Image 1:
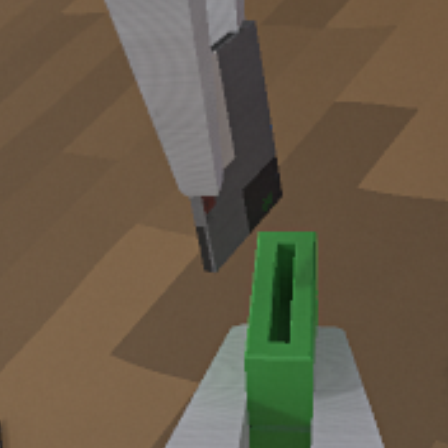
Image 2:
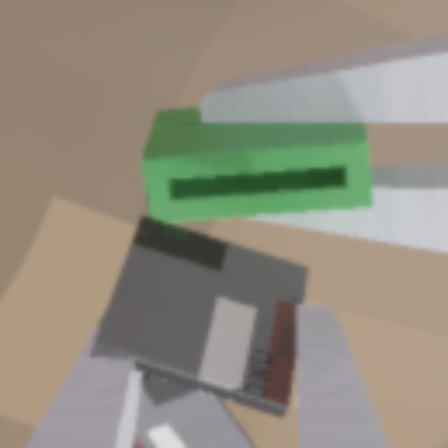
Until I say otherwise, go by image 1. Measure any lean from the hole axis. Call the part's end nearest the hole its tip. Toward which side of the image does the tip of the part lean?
Right
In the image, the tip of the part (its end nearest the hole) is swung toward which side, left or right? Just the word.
right
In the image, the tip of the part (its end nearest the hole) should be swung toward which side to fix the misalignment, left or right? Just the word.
left
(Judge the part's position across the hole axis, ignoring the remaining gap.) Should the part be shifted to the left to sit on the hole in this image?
No
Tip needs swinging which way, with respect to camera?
Away from the camera.
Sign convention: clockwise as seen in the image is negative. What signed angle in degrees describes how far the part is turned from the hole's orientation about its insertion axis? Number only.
-22
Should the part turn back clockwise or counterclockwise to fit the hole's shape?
counterclockwise
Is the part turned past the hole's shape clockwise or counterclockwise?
clockwise
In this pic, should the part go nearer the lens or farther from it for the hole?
Nearer
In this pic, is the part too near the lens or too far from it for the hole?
Too far
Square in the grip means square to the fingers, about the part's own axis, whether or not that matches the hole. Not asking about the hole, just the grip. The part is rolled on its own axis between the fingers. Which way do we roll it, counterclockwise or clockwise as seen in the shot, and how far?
Counterclockwise, 17°
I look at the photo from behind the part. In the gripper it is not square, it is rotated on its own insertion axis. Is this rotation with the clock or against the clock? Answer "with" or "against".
with
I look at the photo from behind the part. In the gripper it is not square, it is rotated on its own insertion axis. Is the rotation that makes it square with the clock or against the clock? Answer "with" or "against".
against
